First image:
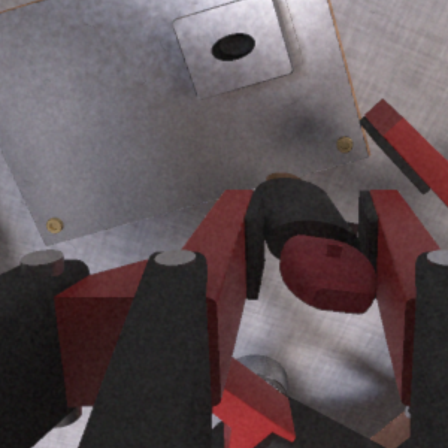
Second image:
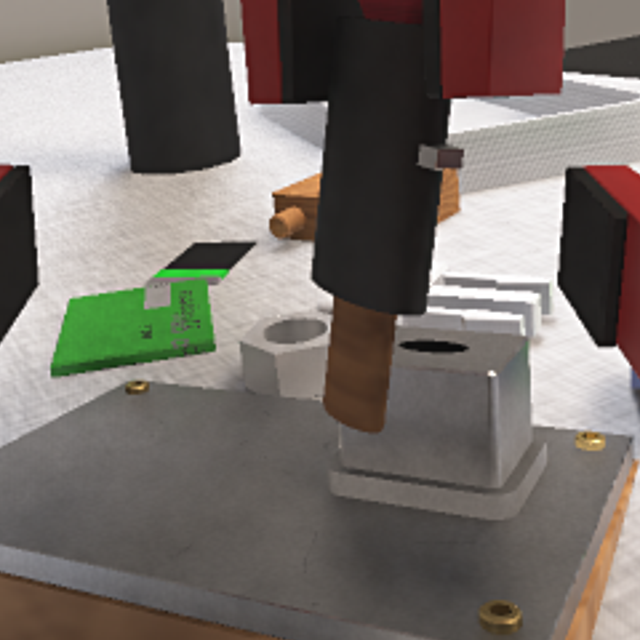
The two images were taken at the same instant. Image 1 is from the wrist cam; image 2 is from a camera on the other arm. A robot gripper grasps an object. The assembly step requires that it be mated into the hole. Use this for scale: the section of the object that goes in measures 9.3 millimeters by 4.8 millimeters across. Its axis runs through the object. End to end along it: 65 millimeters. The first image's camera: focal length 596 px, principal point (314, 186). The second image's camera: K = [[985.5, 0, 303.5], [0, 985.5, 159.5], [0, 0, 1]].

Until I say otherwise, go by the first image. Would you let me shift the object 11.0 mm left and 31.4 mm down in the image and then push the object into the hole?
Not yet. That move goes the wrong way. Tilt the object's back end 9° left and 3° down in the image, pivoting on its tip. Twist it 28° counterclockwise, as seen from its back end. Move the object 11.0 mm left and 31.4 mm up in the image. Then push it straight in.
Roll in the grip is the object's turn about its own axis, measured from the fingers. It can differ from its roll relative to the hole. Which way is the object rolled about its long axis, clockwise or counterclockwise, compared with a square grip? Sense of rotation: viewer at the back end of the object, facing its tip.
Clockwise
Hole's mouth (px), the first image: (233, 47)
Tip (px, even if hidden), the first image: (284, 181)
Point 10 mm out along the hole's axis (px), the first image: (227, 51)
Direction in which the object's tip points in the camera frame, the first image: [-0.17, -0.26, 0.95]
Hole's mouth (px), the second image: (433, 346)
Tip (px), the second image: (352, 416)
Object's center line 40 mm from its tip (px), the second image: (392, 58)
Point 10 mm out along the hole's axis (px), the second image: (430, 277)
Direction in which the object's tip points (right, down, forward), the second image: [-0.10, 0.98, 0.16]
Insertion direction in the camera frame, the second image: [0.06, 0.99, 0.10]
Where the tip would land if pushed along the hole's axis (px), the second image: (353, 431)
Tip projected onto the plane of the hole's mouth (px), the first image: (284, 179)
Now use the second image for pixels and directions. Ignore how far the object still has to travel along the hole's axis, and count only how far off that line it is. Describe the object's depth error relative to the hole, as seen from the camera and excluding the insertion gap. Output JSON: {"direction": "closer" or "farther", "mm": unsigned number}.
{"direction": "closer", "mm": 31.6}
